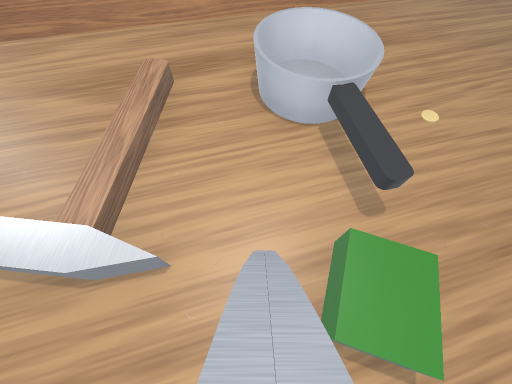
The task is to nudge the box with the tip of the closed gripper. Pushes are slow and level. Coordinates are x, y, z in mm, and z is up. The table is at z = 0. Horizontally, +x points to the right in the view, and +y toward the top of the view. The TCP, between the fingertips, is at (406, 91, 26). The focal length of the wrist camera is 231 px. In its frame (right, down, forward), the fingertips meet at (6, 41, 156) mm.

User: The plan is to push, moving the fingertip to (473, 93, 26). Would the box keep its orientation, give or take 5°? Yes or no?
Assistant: No

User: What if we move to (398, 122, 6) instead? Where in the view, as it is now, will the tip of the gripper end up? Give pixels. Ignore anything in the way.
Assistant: (252, 219)
